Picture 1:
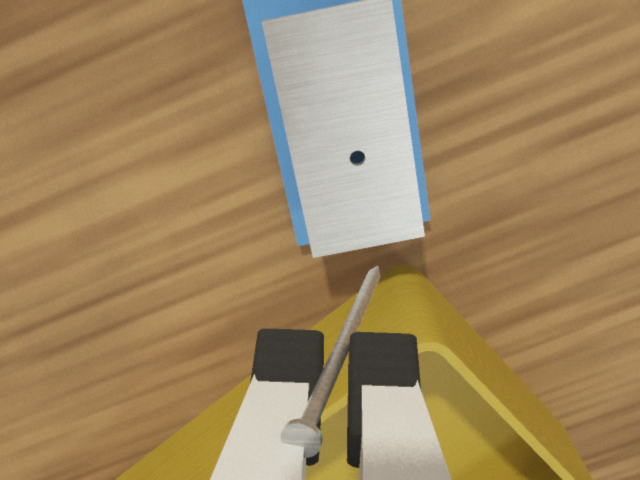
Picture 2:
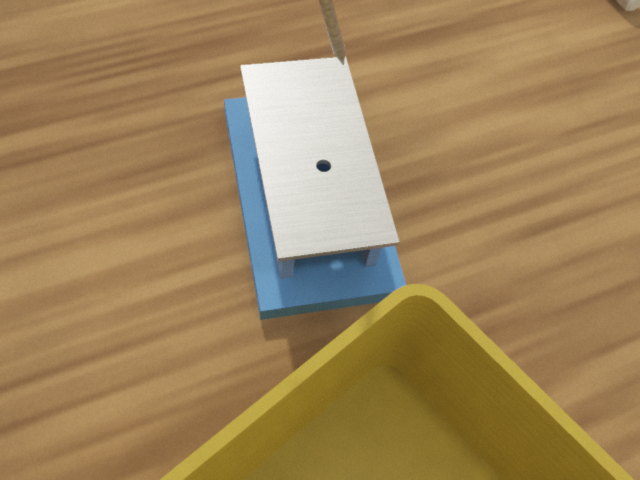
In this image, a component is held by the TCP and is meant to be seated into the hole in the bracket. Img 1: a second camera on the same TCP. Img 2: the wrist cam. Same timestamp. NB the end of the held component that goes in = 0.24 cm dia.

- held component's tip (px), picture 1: [377, 266]
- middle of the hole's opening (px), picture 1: [357, 158]
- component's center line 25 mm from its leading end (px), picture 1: [348, 332]
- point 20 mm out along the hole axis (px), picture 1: [366, 187]
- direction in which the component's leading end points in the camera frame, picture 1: [0.26, -0.39, 0.88]
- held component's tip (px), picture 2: [343, 64]
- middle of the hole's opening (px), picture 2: [323, 165]
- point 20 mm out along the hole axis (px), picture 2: [331, 113]
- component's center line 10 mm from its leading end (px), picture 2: [332, 25]
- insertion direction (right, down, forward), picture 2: [-0.09, 0.50, 0.86]
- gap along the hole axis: 43.0 mm
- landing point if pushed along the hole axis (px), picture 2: [323, 190]
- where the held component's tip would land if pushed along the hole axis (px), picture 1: [355, 186]
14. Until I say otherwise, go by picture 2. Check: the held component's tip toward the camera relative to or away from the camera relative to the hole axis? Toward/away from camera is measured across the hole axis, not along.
toward
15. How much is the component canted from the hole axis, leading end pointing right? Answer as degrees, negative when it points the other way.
+18
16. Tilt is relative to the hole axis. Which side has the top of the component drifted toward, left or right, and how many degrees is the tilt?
Left, 18°
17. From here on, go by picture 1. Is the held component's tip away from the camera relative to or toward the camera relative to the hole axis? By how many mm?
6.9 mm away
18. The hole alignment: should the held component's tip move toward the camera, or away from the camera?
toward
